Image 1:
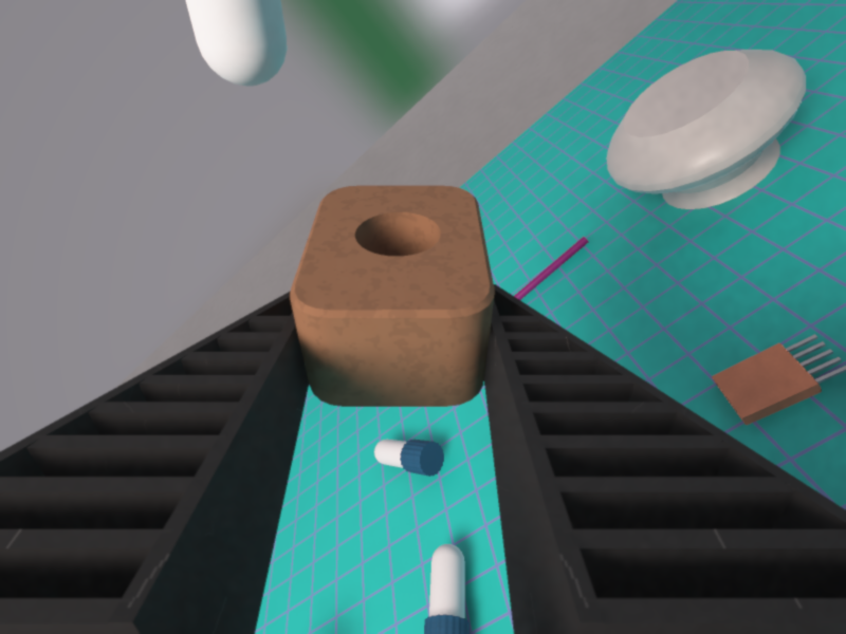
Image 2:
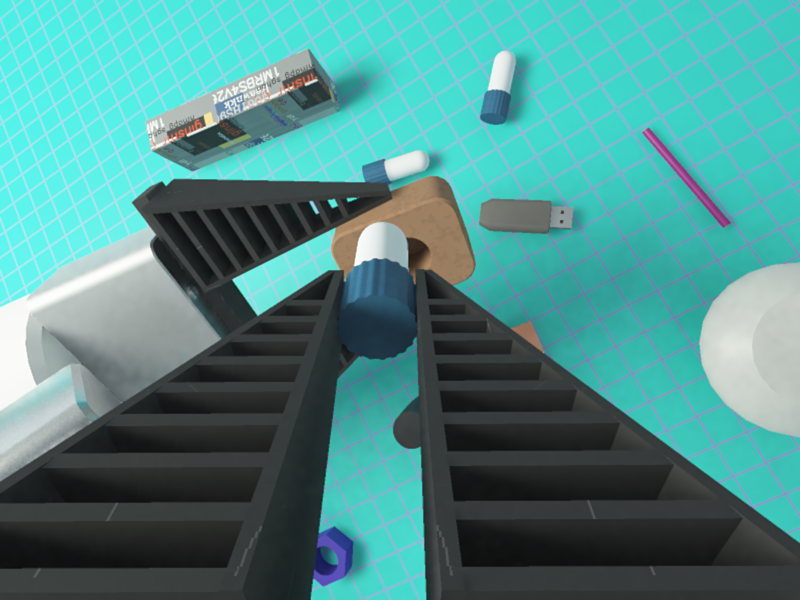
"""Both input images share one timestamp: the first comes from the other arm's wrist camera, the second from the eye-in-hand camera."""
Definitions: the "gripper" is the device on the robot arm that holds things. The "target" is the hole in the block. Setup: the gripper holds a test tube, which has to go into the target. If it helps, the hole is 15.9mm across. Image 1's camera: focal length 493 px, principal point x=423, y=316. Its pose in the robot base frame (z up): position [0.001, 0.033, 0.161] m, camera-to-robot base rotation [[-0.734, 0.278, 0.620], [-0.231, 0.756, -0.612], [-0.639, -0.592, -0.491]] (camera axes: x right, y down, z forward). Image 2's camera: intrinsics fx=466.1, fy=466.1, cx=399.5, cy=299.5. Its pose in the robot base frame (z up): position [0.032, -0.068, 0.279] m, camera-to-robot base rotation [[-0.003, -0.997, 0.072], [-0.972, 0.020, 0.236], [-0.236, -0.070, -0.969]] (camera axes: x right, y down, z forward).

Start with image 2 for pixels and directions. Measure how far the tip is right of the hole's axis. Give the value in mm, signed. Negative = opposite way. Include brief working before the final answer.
Tip at x=383, y=236, hole at x=407, y=258
Gap along the axis ≈ 25.4 mm
Pushed straight in, it lands at x=386, y=200
Its miss has a component of 22.6 px left
Scale that way ≈ 3.11 px/mm
Offset = 22.6 / 3.11 = 7.3 mm
So: -7.3
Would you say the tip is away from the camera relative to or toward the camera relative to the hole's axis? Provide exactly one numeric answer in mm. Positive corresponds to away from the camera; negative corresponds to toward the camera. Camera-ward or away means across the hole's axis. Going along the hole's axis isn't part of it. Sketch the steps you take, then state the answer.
Image 2: tip at x=383, y=236, hole at x=407, y=258
Image 1: tip at x=251, y=83, hole at x=397, y=232
Let g be the gap along the axis, d the offset away from image 2's camera, and s the offset to the right in image 2
s ≈ -7.3 mm
In image 2 it looks -6.1 mm out along the axis: 0.48 g + 0.88 d + 0.04 s = -6.1
In image 1 it looks 23.2 mm out along the axis: 0.86 g - 0.22 d + 0.45 s = 23.2
Solving: g = 25.5 mm, d = -20.5 mm
So: -20.5
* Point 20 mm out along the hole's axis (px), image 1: x=393, y=122
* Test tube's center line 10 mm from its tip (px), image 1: x=236, y=7
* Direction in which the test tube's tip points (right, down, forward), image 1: [0.00, 0.77, 0.64]
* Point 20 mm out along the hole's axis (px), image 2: x=408, y=290
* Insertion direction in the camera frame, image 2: [0.00, -0.55, 0.83]
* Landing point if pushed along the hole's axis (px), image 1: x=282, y=229
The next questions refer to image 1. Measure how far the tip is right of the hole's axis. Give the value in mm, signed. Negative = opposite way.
-21.0
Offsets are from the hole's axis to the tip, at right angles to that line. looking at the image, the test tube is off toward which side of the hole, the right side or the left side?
the left side
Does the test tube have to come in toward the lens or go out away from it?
in
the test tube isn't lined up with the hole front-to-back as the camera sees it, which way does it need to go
forward, toward the camera
